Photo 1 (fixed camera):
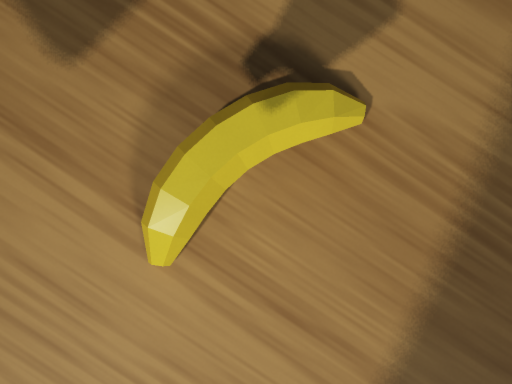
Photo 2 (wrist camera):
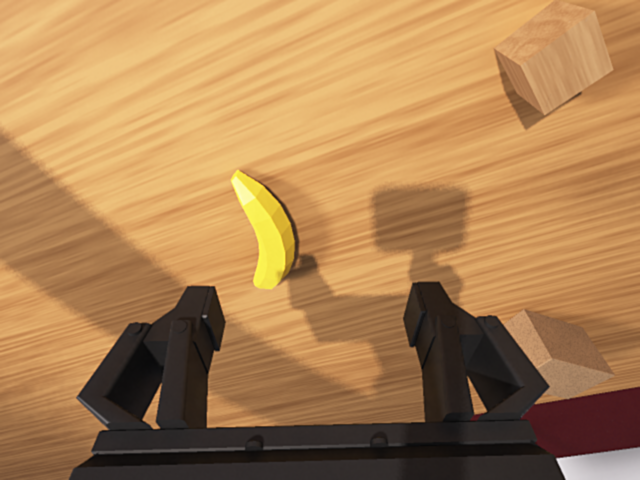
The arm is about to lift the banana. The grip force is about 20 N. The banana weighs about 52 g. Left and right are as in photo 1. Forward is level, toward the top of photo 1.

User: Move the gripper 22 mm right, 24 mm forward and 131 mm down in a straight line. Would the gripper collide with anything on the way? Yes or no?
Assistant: Yes
